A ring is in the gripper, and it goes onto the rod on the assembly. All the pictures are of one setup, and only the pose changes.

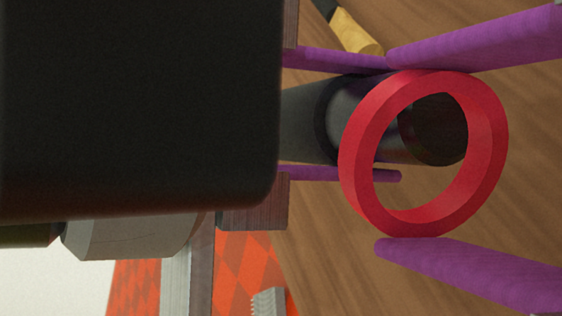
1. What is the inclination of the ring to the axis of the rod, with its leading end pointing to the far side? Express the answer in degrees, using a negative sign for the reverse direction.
+1

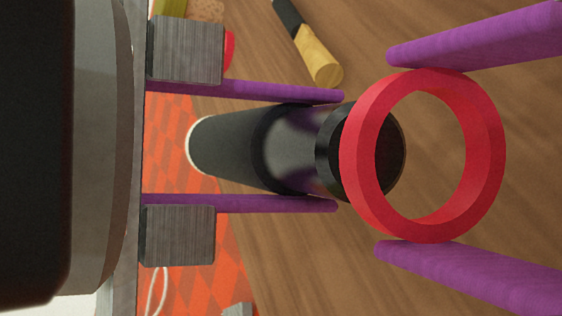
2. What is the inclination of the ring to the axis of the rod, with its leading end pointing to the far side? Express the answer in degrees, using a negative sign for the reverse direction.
0

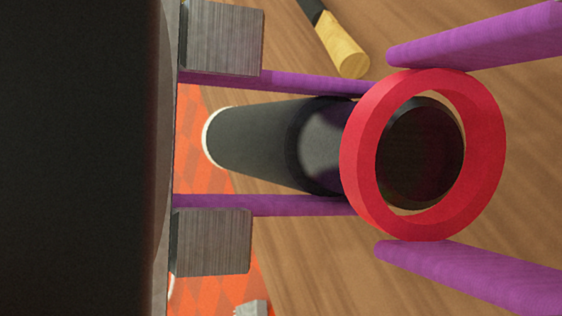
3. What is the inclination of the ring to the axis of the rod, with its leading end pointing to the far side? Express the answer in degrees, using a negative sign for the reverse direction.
-1
